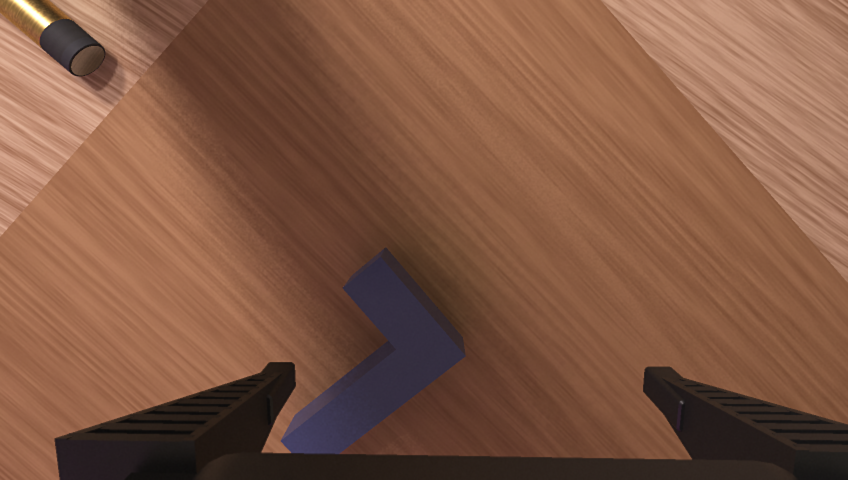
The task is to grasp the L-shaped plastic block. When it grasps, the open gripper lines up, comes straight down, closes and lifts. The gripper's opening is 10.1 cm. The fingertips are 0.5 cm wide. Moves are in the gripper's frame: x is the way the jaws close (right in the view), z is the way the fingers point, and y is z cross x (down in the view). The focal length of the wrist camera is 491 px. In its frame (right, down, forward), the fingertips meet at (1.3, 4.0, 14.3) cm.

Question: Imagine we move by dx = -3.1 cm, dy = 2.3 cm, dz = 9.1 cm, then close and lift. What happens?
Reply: It's held firmly, and lifts cleanly.

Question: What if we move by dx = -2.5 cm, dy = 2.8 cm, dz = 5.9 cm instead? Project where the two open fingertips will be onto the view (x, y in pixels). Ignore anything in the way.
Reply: (279, 376) and (518, 379)

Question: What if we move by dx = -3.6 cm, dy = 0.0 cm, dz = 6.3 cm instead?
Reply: (252, 309) and (492, 312)
